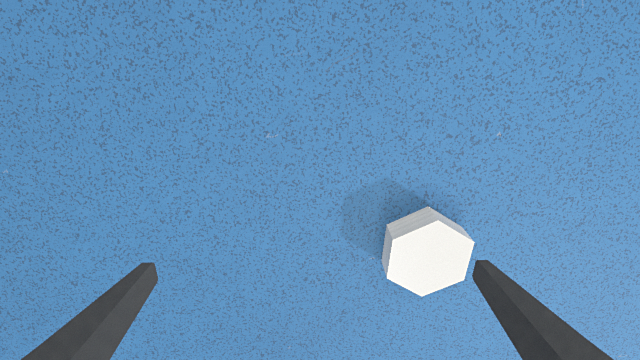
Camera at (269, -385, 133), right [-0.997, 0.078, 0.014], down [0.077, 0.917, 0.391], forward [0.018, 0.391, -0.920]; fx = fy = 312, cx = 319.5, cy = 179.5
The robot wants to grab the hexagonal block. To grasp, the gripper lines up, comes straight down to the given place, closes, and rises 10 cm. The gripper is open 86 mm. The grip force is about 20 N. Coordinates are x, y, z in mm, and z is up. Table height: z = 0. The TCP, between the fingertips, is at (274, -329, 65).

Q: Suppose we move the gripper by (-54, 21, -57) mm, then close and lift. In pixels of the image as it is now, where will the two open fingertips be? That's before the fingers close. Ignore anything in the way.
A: (343, 216) and (528, 215)

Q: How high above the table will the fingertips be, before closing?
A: 8 mm

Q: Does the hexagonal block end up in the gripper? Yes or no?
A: No

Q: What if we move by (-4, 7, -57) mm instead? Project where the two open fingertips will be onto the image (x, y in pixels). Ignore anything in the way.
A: (229, 197) and (421, 196)

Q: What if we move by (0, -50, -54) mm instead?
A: (186, 63) and (421, 63)
